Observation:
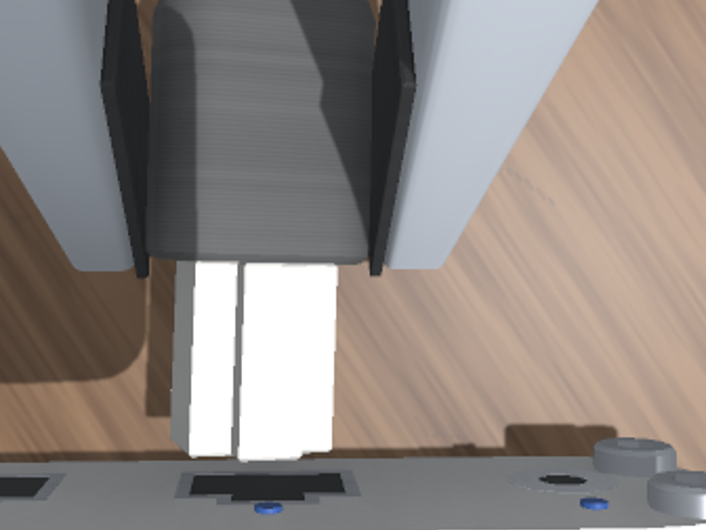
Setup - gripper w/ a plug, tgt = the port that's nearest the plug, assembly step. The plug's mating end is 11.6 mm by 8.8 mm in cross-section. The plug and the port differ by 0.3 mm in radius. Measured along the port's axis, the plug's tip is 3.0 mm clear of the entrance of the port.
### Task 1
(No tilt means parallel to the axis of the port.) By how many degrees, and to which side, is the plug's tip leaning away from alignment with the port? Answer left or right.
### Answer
2 degrees, left
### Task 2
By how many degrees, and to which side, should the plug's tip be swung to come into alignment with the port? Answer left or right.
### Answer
2 degrees, right
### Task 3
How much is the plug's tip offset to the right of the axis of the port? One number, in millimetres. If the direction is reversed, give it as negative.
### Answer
-1
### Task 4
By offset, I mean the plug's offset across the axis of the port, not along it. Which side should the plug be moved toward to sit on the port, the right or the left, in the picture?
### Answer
right
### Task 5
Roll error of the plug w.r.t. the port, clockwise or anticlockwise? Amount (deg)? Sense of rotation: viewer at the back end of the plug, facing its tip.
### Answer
anticlockwise, 17°
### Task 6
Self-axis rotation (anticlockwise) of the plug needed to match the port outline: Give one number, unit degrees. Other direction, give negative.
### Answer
-17
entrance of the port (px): [267, 484]
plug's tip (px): [249, 446]
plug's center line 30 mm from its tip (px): [262, 75]
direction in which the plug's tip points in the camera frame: [-0.03, 1.00, -0.03]
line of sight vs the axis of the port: 77°
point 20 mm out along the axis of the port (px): [267, 235]
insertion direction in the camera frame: [0.00, 1.00, -0.03]
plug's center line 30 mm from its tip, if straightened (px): [248, 75]
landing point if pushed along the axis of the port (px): [249, 484]
